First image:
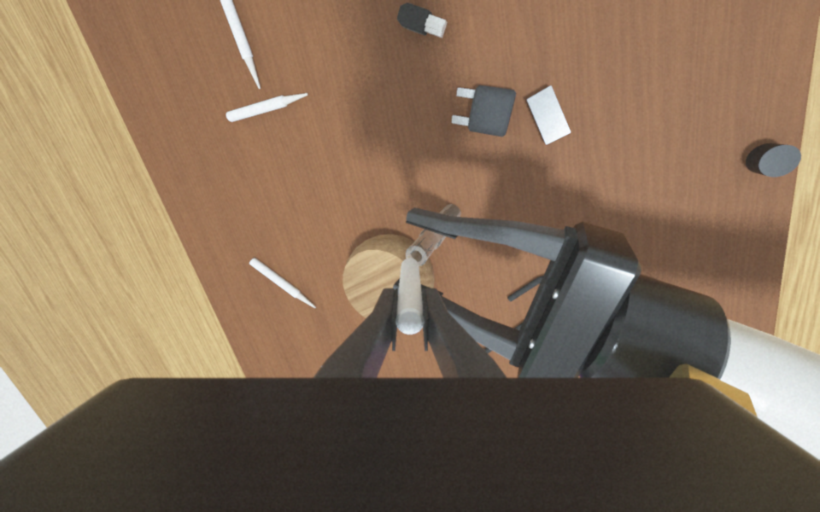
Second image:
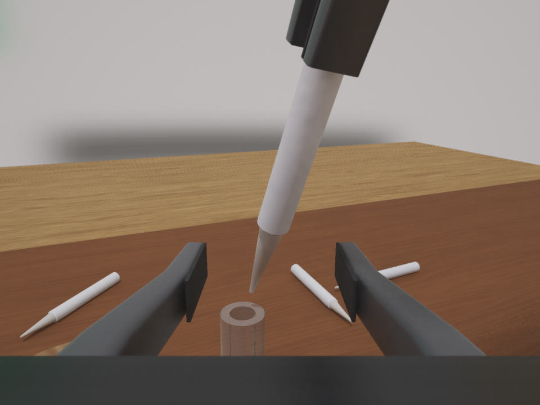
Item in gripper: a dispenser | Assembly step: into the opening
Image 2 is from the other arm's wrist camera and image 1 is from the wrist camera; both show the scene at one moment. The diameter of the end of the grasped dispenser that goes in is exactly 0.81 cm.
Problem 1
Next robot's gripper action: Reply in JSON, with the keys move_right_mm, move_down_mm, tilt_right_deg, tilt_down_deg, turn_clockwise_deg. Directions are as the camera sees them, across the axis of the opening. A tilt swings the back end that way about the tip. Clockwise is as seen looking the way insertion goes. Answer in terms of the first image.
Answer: {"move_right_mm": 2.1, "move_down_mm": 3.5, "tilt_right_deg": -19, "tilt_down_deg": 10, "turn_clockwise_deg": 0}
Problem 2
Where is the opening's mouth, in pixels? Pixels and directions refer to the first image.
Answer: [415, 256]
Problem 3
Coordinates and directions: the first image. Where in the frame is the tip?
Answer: [409, 255]
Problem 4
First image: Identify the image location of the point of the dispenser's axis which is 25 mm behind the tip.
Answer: [409, 264]
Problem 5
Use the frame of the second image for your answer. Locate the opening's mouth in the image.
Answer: [242, 313]
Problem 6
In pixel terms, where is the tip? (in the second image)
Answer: [251, 291]
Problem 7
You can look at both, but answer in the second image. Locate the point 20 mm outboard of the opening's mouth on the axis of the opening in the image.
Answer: [242, 260]
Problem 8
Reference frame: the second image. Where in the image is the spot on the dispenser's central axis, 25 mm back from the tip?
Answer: [269, 237]
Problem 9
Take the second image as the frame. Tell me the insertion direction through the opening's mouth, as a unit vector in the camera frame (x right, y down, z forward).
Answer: [-0.02, 0.96, 0.28]
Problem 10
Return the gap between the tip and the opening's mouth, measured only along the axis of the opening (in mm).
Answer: 6.9
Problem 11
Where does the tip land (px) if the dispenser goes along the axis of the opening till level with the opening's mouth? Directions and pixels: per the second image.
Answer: [251, 309]
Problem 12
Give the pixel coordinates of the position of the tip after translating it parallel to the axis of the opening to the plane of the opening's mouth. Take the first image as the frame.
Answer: [413, 251]
